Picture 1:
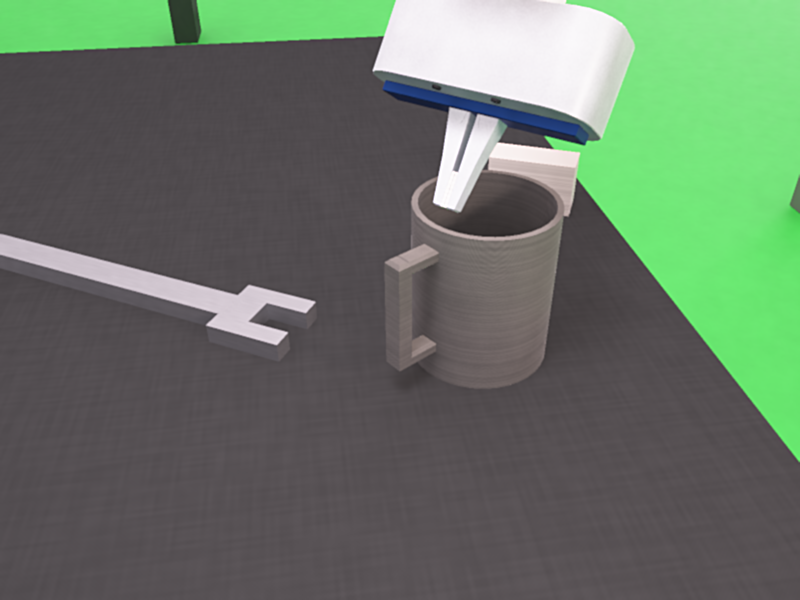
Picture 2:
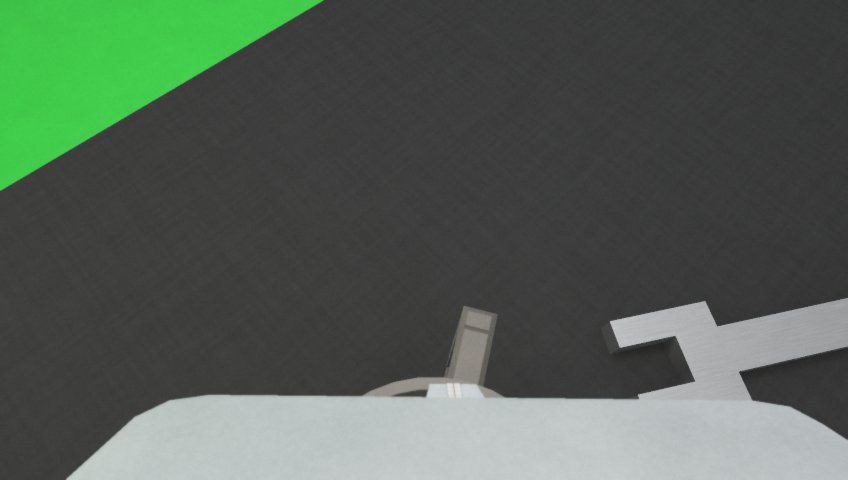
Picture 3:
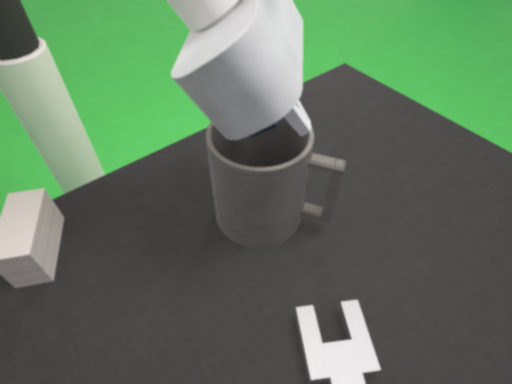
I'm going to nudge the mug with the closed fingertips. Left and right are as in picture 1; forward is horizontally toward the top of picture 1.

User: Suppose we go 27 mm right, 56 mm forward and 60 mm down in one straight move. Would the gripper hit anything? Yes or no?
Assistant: Yes
